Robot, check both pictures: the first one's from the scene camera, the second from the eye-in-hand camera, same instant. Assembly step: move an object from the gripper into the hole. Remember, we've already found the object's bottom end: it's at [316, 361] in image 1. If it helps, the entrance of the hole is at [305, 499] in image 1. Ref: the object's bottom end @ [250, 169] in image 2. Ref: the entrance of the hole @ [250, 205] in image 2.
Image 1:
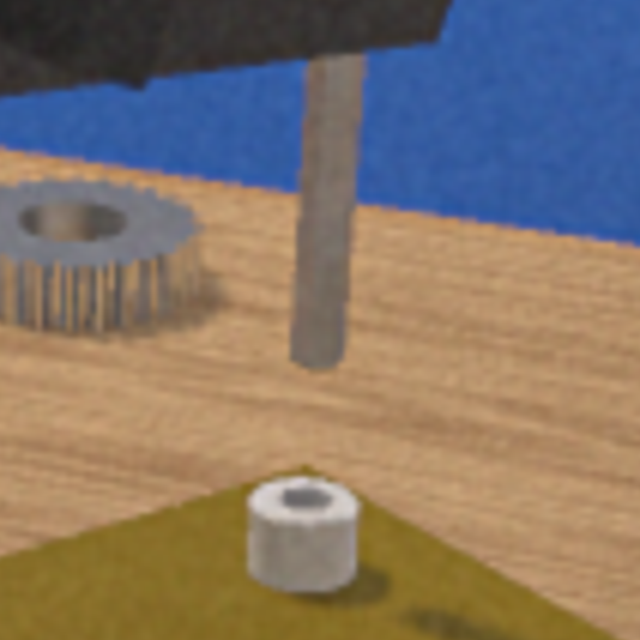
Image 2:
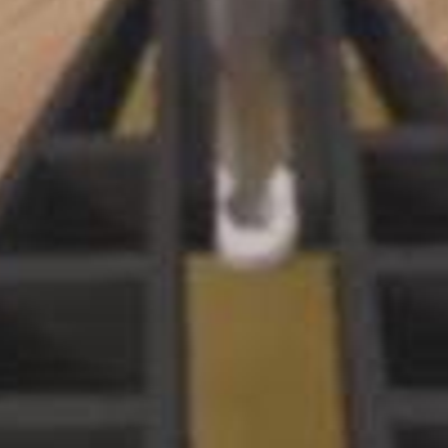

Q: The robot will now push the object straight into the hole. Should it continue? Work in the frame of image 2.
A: Yes. It's lined up and straight, so guide it straight in.
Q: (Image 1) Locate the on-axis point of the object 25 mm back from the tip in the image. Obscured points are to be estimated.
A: [333, 93]
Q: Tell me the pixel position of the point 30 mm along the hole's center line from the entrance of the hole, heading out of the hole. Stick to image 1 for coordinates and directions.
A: [323, 188]
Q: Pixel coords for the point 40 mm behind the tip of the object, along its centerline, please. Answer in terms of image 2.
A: [248, 34]
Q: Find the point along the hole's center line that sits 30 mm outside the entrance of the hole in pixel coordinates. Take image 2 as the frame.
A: [247, 127]
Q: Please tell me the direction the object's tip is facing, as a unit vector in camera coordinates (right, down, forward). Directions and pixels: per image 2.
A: [0.09, 0.42, 0.90]
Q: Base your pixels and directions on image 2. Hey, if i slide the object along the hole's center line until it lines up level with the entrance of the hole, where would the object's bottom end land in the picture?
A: [251, 201]
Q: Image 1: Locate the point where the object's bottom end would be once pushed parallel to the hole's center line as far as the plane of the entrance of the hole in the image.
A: [308, 498]
